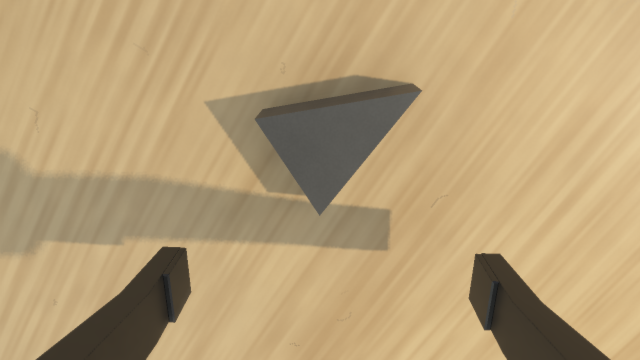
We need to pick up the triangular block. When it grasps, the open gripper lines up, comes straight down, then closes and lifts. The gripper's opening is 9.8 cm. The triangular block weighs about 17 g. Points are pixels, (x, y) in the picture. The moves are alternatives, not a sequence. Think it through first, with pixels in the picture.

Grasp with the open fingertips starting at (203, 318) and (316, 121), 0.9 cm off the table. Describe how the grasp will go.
Way in: a finger hits the triangular block at (293, 112).
Answer: A finger hits the triangular block on the way in.

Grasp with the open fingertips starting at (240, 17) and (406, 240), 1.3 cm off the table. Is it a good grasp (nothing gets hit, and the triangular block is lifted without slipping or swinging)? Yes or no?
Way in: clear.
The fingers overlap it by 0.5 cm from their tips.
Width at the pads: 3.3 cm
Once gripped, the pads press on it about 20° from head-on.
Weight: about 17 g
Center of mass: (330, 137), 0.1 cm horizontally from the middle of where it's gripped
The pads can hold that.
Answer: Yes

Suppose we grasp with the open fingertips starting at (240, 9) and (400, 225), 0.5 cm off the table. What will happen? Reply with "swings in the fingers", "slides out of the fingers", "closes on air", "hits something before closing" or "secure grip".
Way in: clear.
The fingers overlap it by 1.3 cm from their tips.
Width at the pads: 3.4 cm
Once gripped, the pads press on it about 20° from head-on.
Weight: about 17 g
Center of mass: (330, 137), 0.1 cm horizontally from the middle of where it's gripped
The pads can hold that.
Answer: secure grip

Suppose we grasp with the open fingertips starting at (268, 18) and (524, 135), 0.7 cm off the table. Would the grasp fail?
Way in: clear.
The fingers overlap it by 1.1 cm from their tips.
Width at the pads: 1.2 cm
Once gripped, the pads press on it about 20° from head-on.
Weight: about 17 g
Center of mass: (330, 137), 2.8 cm horizontally from the middle of where it's gripped
The pads can hold that.
Answer: No

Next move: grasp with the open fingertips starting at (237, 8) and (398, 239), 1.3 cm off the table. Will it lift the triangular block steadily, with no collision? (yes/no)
Way in: clear.
The fingers overlap it by 0.5 cm from their tips.
Width at the pads: 3.4 cm
Once gripped, the pads press on it about 20° from head-on.
Weight: about 17 g
Center of mass: (330, 137), 0.1 cm horizontally from the middle of where it's gripped
The pads can hold that.
Answer: yes

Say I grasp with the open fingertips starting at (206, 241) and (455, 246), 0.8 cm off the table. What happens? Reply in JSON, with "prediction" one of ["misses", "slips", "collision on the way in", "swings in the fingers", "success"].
Way in: clear.
Between the pads: nothing. They close 0.7 cm to the side of it.
Answer: {"prediction": "misses"}

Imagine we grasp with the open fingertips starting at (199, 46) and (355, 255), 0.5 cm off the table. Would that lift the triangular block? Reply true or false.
Way in: clear.
The fingers overlap it by 1.3 cm from their tips.
Width at the pads: 4.0 cm
Once gripped, the pads press on it head-on.
Weight: about 17 g
Center of mass: (330, 137), 1.6 cm horizontally from the middle of where it's gripped
The pads can hold that.
Answer: true
